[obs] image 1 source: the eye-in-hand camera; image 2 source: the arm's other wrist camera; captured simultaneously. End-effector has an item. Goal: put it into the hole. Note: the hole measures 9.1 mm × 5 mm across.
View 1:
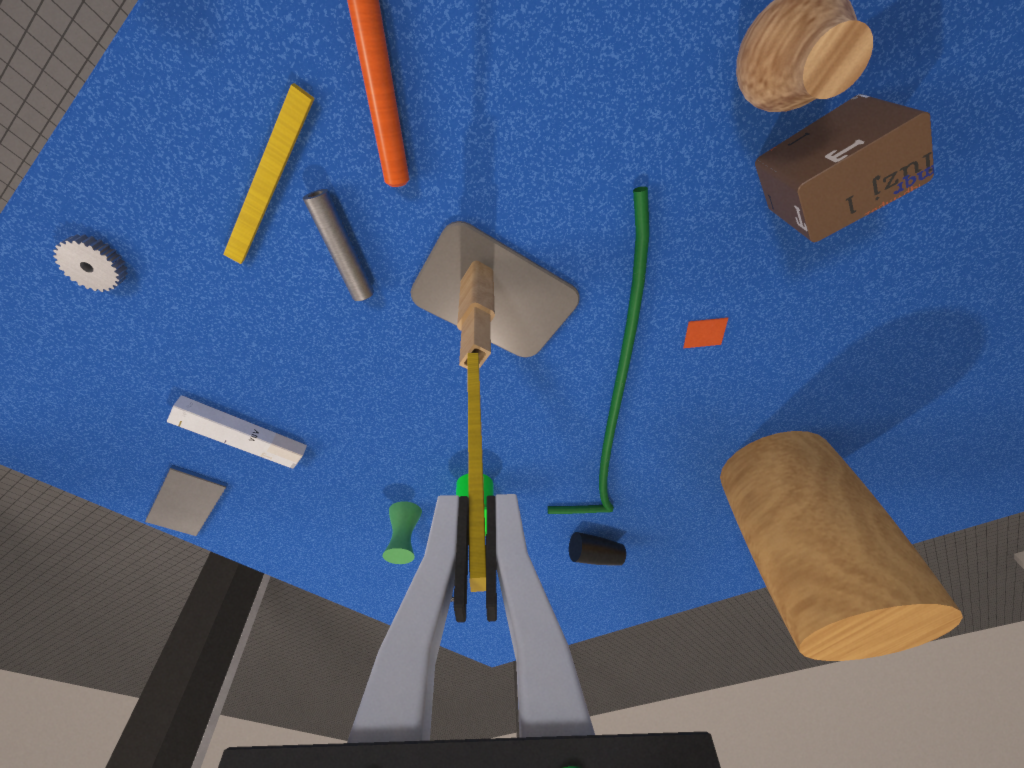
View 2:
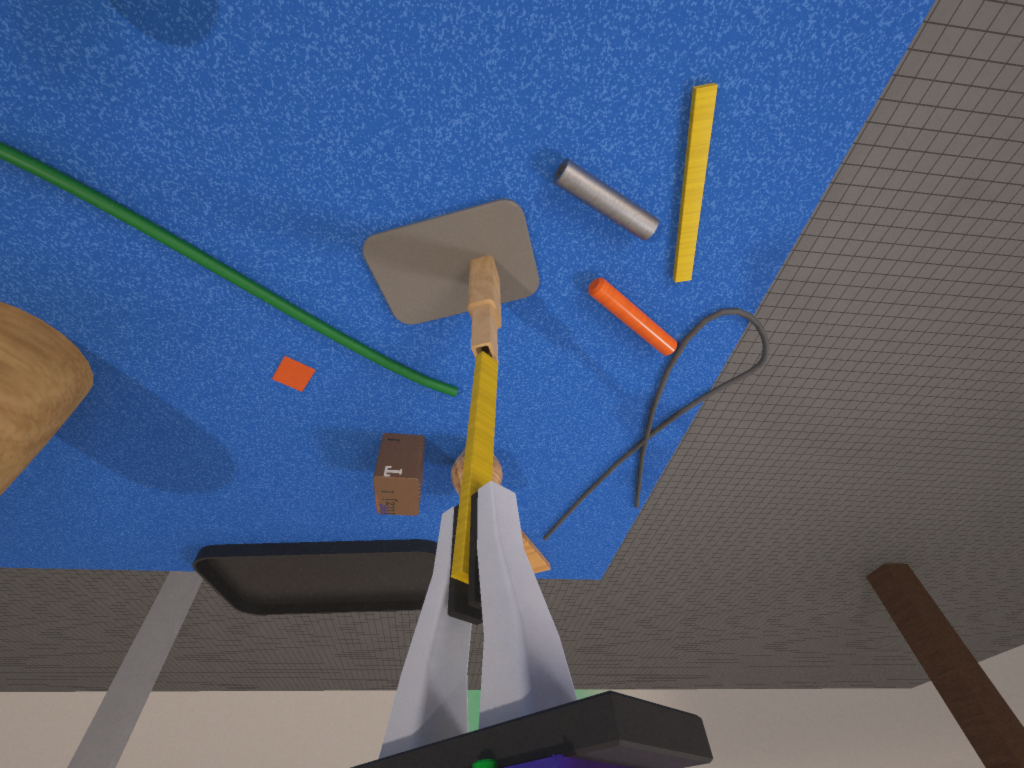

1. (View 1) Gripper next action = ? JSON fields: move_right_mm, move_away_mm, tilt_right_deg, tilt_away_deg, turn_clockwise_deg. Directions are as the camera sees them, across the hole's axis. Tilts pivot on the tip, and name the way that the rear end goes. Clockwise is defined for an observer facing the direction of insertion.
{"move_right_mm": 0.6, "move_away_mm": 0.6, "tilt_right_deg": -2, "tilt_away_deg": -3, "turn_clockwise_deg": 32}
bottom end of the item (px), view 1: [473, 361]
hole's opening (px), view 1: [474, 358]
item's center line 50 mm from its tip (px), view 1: [475, 467]
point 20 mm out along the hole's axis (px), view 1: [474, 392]
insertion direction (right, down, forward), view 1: [-0.03, -0.66, 0.75]
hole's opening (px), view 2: [484, 355]
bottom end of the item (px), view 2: [487, 359]
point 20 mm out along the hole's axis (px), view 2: [484, 390]
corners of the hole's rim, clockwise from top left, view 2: [475, 348], [487, 345], [494, 363], [481, 365]
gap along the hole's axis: 2.4 mm
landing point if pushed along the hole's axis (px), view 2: [487, 356]
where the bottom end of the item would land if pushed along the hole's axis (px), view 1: [473, 357]

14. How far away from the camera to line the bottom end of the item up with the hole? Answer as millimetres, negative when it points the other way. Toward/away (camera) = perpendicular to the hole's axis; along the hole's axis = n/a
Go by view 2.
-0.1
